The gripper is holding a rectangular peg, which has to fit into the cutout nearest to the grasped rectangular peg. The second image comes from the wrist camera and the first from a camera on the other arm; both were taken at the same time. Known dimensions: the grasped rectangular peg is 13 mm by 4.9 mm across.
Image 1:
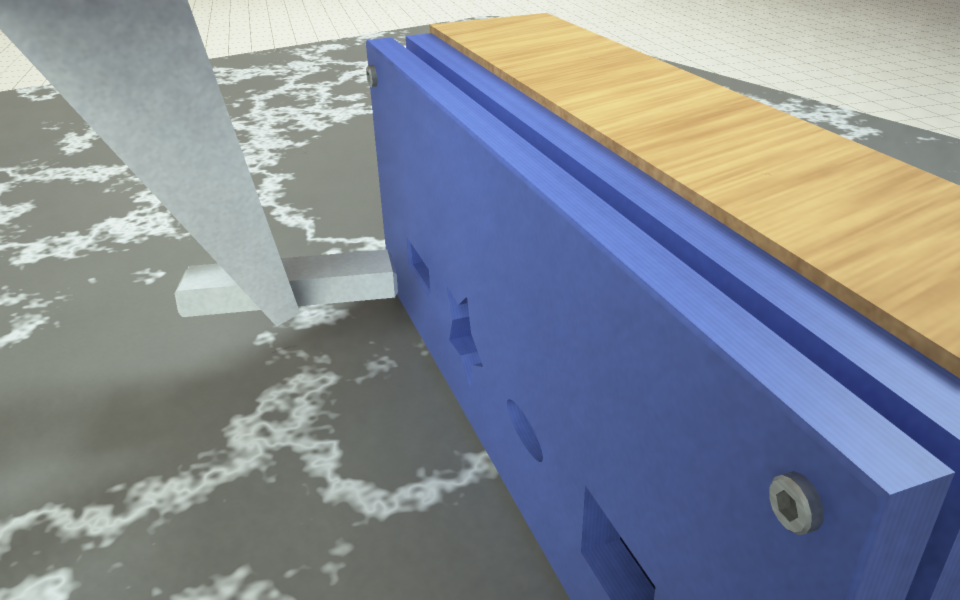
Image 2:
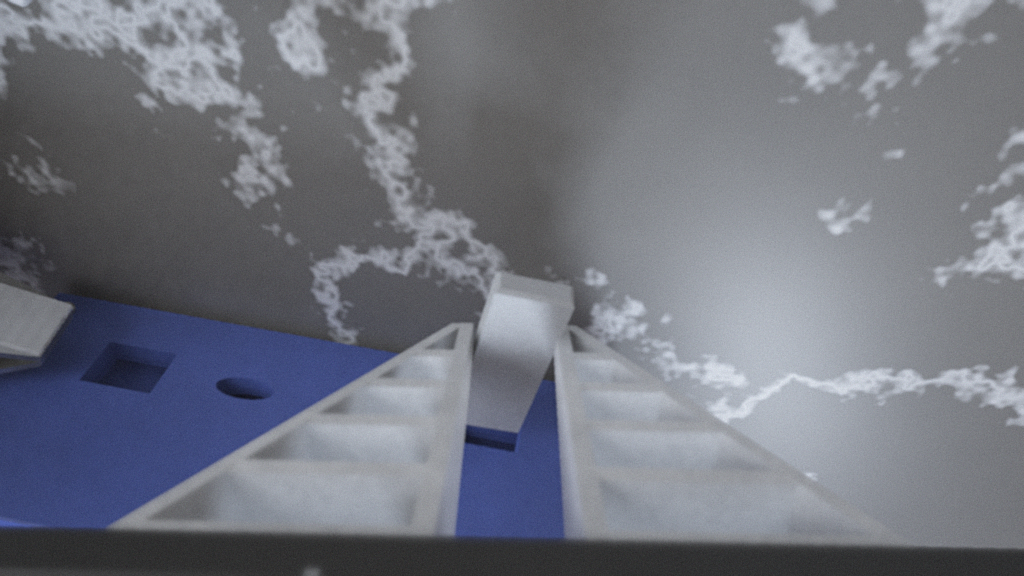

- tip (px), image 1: [394, 272]
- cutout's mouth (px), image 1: [418, 267]
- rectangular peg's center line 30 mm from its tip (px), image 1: [227, 286]
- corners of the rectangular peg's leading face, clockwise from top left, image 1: [391, 253], [396, 273], [397, 292], [392, 270]
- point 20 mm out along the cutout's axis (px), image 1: [311, 288]
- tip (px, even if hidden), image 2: [485, 419]
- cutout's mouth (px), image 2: [484, 433]
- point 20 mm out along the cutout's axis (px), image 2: [489, 366]
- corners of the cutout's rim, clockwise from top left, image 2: [454, 416], [518, 428], [514, 449], [448, 437]
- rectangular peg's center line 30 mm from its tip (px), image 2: [523, 319]
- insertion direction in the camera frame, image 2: [-0.08, 0.74, 0.67]
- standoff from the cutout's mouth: 5 mm
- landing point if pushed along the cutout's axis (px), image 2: [484, 433]
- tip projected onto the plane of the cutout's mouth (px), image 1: [418, 267]
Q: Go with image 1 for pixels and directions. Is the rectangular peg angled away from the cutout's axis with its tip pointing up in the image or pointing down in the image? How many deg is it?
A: down, 6°
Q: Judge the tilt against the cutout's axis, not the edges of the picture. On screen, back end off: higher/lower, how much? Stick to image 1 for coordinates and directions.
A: Higher, 6°
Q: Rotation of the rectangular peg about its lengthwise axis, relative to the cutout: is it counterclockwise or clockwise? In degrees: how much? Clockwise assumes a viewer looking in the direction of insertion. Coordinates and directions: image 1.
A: counterclockwise, 9°
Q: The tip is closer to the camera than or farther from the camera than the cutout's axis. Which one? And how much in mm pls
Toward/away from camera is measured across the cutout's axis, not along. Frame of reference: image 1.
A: 0 mm
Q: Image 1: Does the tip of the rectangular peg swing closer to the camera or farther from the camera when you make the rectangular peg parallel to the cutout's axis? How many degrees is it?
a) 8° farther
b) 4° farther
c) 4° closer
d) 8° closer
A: a
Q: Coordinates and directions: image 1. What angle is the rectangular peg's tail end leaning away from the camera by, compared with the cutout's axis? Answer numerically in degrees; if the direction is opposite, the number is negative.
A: 8
